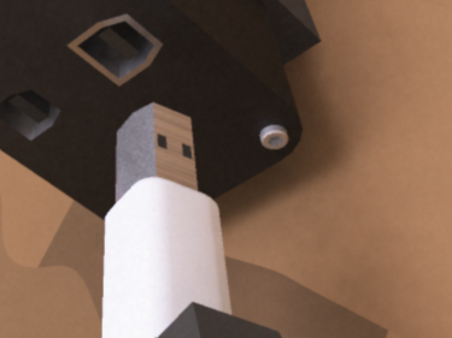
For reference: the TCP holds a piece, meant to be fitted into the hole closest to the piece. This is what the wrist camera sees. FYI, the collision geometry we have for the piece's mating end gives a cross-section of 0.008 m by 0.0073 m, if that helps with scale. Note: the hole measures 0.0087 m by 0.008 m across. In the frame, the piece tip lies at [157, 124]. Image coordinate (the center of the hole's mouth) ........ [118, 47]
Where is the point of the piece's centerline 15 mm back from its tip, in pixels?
[162, 235]
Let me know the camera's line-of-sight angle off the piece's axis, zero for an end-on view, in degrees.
51
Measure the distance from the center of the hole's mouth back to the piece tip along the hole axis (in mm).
10
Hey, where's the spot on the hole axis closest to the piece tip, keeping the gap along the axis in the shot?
[119, 103]
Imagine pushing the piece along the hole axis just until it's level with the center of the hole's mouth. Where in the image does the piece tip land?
[152, 68]
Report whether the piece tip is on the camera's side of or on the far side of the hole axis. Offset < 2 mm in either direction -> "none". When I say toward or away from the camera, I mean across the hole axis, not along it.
Far side
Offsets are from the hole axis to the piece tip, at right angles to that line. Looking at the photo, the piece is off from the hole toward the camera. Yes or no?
No
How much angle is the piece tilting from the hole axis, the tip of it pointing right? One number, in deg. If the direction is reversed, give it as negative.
1
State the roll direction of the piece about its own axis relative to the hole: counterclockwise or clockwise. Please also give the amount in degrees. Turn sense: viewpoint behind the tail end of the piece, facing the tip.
17° counterclockwise
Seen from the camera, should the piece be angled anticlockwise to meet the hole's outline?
No
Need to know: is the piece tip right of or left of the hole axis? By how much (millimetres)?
5 mm right
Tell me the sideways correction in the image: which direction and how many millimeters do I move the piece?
Left, 5 mm
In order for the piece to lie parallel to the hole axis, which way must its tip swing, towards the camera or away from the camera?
Away
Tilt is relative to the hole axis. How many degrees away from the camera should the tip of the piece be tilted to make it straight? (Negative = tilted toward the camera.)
3°
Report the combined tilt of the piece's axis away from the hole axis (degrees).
3
